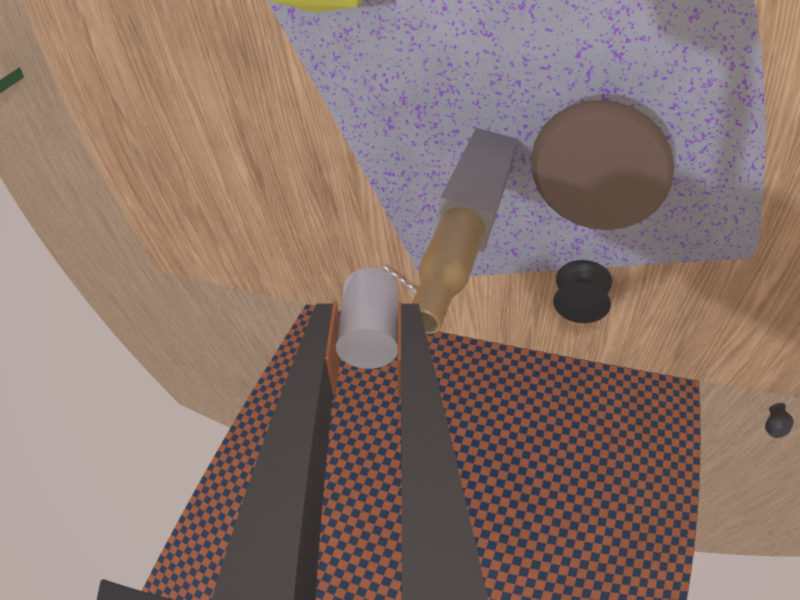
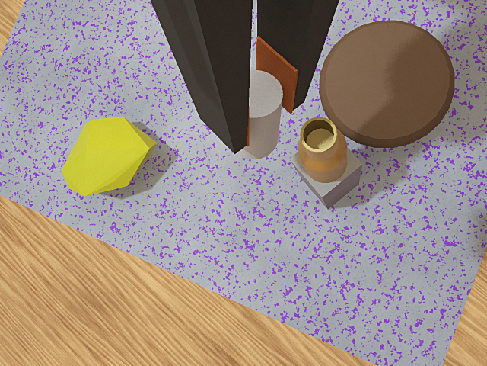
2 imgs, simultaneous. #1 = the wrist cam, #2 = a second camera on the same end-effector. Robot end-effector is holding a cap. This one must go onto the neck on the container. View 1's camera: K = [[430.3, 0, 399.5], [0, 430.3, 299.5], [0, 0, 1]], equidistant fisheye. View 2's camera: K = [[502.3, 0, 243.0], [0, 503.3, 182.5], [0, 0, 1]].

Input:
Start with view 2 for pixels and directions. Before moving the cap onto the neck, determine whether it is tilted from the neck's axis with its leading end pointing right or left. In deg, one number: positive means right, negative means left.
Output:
-10.5

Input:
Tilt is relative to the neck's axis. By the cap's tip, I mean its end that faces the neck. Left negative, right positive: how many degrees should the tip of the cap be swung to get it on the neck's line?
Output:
10.5°

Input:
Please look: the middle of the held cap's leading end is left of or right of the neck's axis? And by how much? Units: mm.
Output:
Left, 23.0 mm

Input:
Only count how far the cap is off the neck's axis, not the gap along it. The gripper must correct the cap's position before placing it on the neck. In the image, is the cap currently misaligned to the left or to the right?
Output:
To the left

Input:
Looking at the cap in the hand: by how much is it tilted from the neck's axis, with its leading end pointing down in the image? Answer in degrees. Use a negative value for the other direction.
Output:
+18.4

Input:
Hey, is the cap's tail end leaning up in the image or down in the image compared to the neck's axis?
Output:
Up
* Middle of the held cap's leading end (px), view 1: [371, 288]
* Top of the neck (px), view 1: [423, 322]
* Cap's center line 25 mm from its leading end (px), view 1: [367, 345]
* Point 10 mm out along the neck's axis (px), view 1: [413, 344]
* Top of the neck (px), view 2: [318, 134]
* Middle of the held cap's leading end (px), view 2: [253, 137]
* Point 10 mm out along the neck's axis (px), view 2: [316, 127]
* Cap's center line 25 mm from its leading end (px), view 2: [253, 96]
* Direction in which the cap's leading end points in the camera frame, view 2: [0.01, 0.44, 0.90]
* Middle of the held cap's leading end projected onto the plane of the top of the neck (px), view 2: [254, 139]
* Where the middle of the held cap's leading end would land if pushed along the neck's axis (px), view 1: [375, 281]
